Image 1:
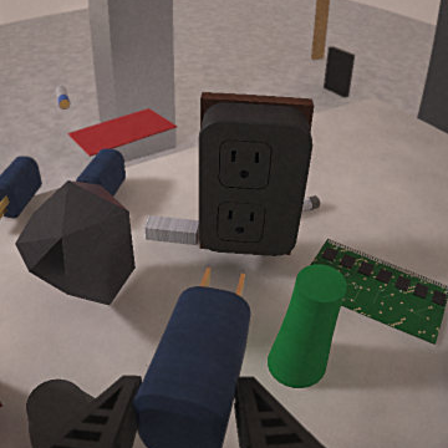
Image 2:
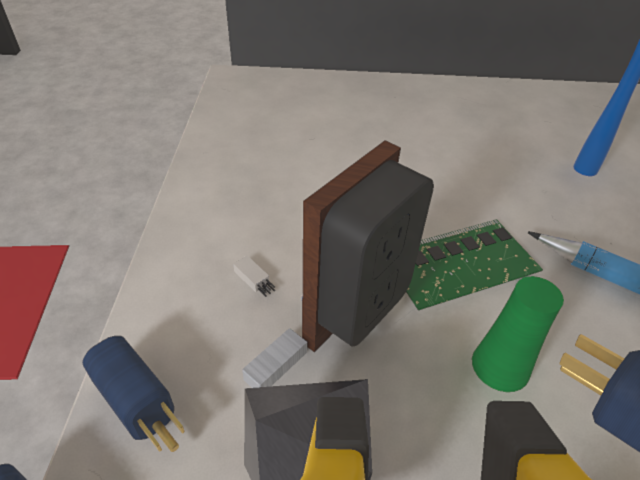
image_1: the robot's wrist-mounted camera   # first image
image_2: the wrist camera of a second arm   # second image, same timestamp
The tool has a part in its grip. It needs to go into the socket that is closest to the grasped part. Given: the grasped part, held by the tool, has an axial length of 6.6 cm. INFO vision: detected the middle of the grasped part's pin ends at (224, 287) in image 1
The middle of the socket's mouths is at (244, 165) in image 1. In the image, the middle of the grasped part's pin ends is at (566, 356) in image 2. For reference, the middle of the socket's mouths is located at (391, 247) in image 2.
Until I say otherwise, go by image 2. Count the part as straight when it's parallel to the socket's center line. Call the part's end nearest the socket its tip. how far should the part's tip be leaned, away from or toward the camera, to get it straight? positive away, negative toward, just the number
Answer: -10°
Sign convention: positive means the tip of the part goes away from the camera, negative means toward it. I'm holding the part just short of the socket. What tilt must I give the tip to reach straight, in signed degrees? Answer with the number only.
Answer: -10
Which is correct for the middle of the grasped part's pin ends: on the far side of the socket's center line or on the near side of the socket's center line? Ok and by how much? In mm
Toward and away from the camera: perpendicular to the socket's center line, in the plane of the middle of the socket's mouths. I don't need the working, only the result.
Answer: Near side, 3.3 mm
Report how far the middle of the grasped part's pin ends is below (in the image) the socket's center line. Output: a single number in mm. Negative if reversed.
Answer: 3.1
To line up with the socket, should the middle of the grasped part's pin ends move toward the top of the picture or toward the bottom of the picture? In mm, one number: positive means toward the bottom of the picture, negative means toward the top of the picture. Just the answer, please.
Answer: -3.1
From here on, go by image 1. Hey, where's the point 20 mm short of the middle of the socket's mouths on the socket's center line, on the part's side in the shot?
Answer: (243, 186)
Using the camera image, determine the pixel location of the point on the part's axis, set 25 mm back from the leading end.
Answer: (209, 334)
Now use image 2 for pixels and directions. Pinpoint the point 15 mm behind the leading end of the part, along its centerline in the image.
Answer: (603, 378)
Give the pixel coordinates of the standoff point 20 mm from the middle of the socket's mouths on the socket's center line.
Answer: (426, 267)
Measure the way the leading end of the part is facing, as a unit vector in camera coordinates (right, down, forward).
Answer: [-0.68, -0.44, 0.58]
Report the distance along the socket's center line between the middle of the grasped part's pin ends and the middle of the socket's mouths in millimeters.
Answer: 88.1 mm
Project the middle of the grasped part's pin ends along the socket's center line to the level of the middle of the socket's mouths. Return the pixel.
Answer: (386, 251)
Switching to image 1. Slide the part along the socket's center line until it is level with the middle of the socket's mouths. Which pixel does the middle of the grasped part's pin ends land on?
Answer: (236, 164)
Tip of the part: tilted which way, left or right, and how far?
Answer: 7° to the right
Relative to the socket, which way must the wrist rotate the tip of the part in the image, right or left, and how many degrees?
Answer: Left, 7 degrees
